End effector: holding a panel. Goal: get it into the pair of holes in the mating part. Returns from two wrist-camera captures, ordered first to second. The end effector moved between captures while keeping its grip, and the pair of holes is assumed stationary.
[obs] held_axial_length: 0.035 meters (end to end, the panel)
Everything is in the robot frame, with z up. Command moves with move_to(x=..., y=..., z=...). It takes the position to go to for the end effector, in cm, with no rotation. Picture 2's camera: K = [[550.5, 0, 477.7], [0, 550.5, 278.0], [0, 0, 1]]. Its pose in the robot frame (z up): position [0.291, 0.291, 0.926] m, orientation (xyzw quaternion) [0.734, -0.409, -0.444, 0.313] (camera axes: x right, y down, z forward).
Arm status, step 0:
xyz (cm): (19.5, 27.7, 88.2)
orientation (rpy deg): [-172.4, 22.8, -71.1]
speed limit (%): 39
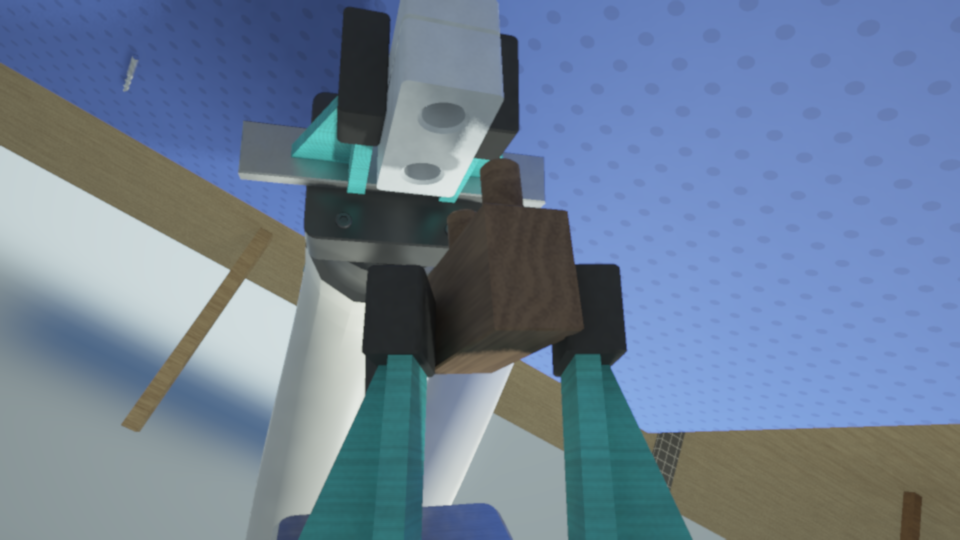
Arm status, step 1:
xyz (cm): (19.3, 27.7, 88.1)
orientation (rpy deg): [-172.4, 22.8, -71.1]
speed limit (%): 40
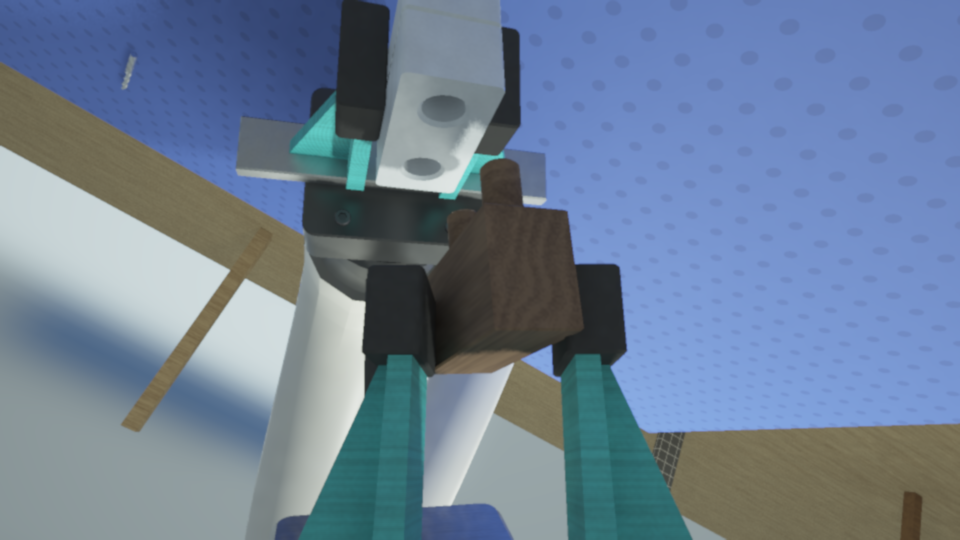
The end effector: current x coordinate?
19.3 cm
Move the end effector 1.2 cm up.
move_to(x=19.3, y=27.7, z=89.3)
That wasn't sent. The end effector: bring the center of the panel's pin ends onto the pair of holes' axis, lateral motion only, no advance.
move_to(x=19.3, y=28.6, z=88.6)
